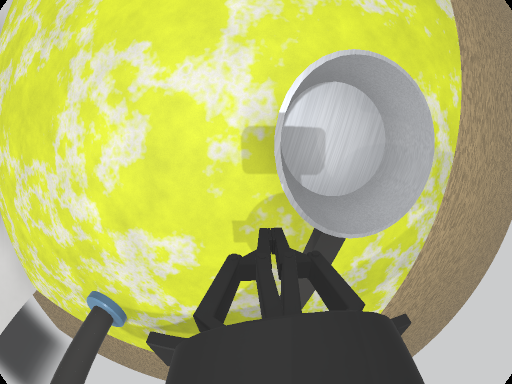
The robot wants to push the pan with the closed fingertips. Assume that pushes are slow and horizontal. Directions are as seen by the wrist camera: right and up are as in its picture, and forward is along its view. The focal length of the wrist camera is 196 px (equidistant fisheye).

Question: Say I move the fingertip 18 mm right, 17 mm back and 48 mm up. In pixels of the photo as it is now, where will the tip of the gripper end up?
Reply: (301, 165)

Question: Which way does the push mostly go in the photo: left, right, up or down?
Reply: up

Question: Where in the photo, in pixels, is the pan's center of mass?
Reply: (346, 150)

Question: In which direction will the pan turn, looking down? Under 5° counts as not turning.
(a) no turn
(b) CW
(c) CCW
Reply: b

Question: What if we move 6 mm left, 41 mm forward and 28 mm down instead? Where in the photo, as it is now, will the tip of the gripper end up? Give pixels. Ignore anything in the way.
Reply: (260, 254)

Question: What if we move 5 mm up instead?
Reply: (270, 228)

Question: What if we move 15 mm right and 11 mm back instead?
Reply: (294, 238)
